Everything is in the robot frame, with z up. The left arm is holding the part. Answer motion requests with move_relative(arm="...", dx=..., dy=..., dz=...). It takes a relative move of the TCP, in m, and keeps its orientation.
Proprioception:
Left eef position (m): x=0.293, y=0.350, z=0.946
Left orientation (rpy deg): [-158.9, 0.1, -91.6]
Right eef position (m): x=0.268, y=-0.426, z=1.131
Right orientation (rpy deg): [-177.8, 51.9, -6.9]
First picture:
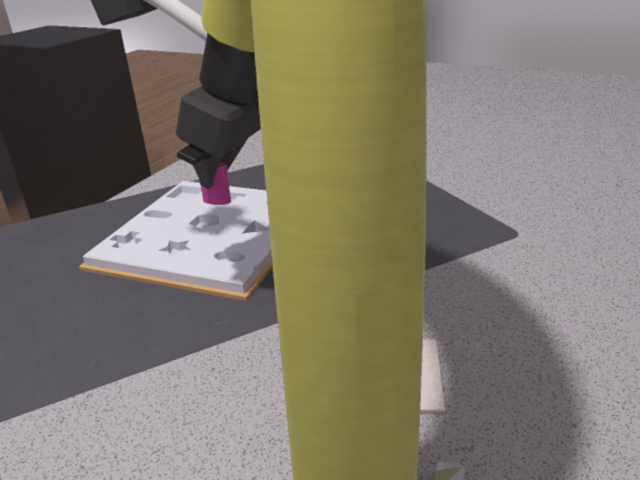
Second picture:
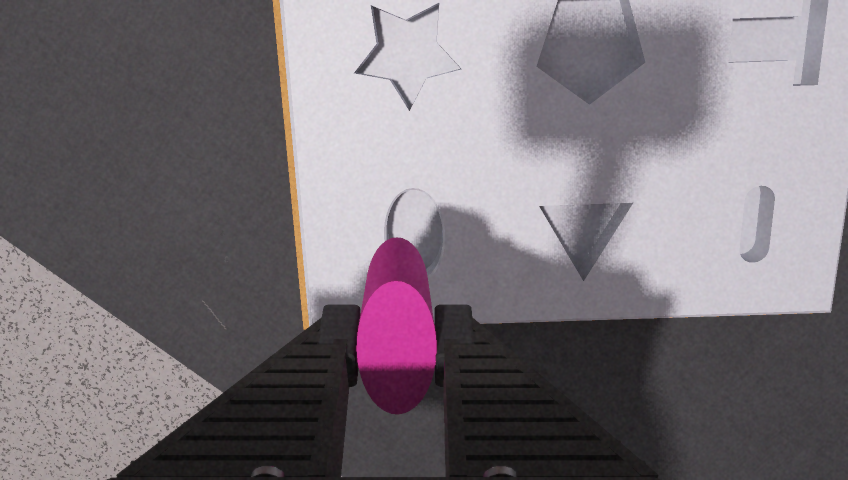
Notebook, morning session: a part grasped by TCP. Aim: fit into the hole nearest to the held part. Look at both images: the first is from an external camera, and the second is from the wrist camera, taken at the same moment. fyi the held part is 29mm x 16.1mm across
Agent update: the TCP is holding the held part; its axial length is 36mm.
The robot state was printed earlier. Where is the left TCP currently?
x=0.293, y=0.350, z=0.946
